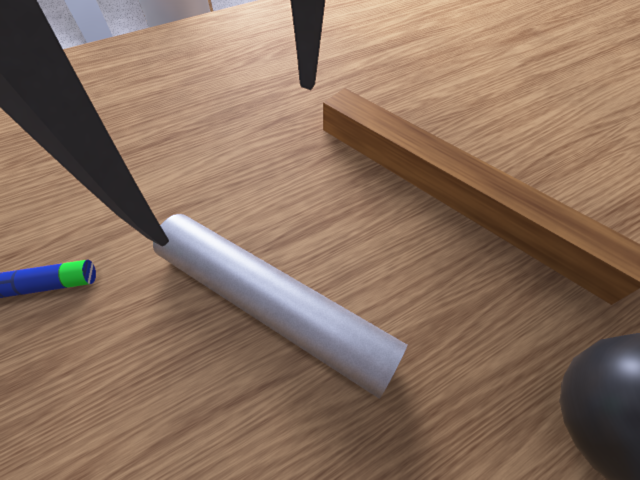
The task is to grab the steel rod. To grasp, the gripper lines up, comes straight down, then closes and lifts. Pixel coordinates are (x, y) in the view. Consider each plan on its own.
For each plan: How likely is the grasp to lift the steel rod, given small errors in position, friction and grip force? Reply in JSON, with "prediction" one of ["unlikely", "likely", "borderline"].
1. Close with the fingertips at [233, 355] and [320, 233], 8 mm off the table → {"prediction": "likely"}
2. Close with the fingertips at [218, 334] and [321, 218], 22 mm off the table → {"prediction": "borderline"}
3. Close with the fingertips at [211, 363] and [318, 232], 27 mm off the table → {"prediction": "unlikely"}
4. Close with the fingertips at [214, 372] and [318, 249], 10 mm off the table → {"prediction": "likely"}
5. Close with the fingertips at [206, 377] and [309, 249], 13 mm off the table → {"prediction": "likely"}
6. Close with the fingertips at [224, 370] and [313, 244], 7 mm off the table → {"prediction": "likely"}
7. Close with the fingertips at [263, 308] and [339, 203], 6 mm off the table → {"prediction": "unlikely"}
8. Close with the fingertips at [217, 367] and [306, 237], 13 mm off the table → {"prediction": "likely"}
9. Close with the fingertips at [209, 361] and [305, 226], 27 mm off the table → {"prediction": "unlikely"}
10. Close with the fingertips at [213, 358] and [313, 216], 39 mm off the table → {"prediction": "unlikely"}
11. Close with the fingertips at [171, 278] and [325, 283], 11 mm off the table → {"prediction": "unlikely"}
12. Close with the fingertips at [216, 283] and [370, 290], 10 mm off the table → {"prediction": "unlikely"}
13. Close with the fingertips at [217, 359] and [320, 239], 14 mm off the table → {"prediction": "likely"}
